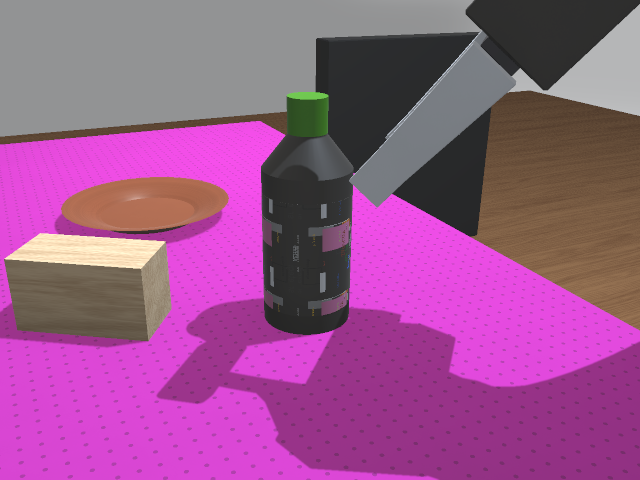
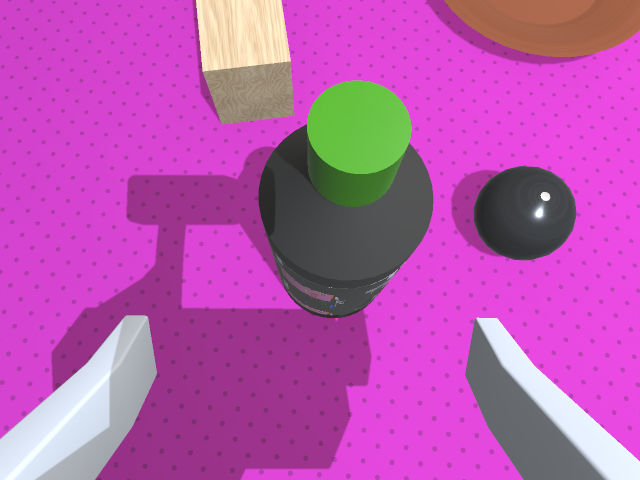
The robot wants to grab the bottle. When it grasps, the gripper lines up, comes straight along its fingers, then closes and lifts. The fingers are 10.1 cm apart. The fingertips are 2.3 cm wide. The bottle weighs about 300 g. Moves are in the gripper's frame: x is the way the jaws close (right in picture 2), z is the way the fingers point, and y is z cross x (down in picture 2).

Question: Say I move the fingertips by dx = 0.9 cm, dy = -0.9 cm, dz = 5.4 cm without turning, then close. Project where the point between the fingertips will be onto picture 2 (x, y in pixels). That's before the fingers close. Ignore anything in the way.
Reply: (335, 249)

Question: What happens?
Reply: It's held firmly, and lifts cleanly.

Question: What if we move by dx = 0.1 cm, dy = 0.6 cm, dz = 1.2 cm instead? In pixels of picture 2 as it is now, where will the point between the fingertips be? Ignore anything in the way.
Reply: (315, 338)

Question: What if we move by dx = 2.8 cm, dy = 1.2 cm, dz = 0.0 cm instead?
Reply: (397, 378)
